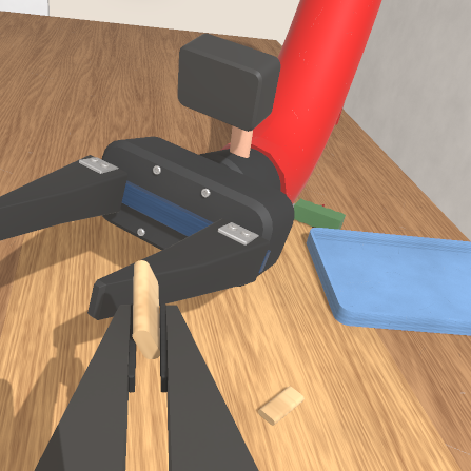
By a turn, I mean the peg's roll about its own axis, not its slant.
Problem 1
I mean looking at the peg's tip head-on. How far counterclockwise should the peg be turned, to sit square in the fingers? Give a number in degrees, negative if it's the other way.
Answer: +22
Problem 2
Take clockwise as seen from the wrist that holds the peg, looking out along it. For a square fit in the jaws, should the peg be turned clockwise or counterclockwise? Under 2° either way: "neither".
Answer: clockwise
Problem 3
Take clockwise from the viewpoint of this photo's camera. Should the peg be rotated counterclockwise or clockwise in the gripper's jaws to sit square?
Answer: clockwise
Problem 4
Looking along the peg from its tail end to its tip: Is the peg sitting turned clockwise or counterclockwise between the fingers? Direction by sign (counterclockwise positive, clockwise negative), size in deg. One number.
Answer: +22
